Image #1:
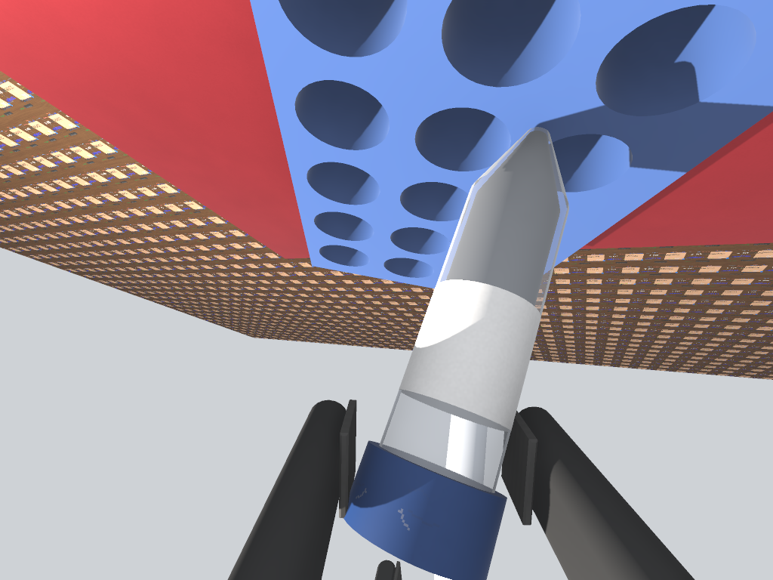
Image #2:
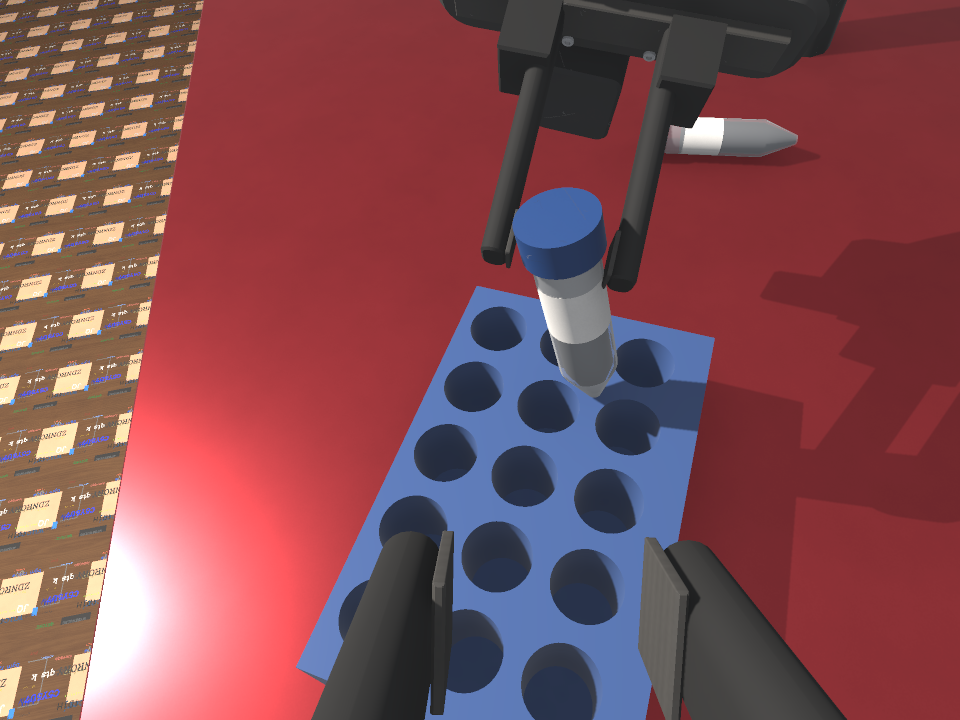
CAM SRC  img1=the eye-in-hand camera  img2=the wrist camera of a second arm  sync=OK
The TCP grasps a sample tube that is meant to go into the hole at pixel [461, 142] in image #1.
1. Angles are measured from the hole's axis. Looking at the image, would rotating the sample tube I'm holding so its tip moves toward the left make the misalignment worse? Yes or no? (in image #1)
No
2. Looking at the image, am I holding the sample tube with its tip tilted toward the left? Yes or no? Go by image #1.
No
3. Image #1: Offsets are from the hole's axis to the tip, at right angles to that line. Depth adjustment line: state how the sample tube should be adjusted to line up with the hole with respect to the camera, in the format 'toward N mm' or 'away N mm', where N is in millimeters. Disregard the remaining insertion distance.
away 6 mm
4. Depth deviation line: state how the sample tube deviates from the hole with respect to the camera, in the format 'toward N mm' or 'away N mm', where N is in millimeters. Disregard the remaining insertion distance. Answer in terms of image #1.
toward 6 mm
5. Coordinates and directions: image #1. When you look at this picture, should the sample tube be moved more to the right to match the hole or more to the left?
left
